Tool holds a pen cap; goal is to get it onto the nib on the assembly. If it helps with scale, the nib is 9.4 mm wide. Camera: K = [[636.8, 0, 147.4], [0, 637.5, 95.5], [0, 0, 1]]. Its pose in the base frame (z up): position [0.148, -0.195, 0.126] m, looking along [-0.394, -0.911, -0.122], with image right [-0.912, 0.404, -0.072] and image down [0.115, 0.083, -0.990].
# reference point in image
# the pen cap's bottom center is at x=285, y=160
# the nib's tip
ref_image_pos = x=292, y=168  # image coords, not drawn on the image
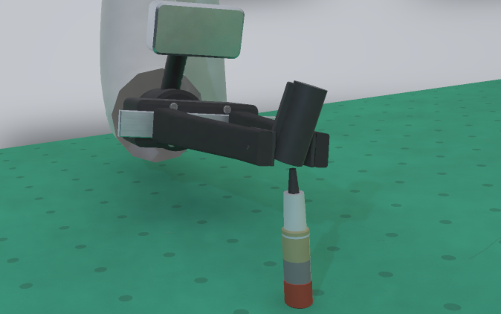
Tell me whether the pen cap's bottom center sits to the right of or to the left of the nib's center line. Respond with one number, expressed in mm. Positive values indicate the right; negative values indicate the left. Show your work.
Bottom at x=285, y=160, nib at x=292, y=168
Gap along the axis ≈ 2.8 mm
Pushed straight on, it lands at x=286, y=167
Its miss has a component of 6.3 px to the left
Scale that way ≈ 2.44 px/mm
Offset = 6.3 / 2.44 = 2.6 mm
Final answer: -2.6

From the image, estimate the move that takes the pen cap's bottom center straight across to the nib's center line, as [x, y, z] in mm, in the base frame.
[-0.7, 3.5, 0.0]

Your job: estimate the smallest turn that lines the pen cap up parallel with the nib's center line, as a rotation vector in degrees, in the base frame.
[9, 19, 0]

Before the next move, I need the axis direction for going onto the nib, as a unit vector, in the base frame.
[0.00, 0.00, -1.00]

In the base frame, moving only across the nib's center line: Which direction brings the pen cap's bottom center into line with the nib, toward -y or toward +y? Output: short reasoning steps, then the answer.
Move to the right ≈ 2.6 mm, along [-0.81, 0.58, 0.00]
Move further from the camera ≈ -2.5 mm, along [-0.58, -0.81, 0.00]
y: 2.6 × 0.58 + -2.5 × -0.81 = 3.5 mm
Final answer: +y

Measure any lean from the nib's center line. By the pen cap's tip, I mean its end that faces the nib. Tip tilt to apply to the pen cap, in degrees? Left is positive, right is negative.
-20°

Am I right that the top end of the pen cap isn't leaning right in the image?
No
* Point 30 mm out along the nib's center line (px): x=289, y=97
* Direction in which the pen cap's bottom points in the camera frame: [-0.28, 0.95, 0.13]
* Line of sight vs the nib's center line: 76°
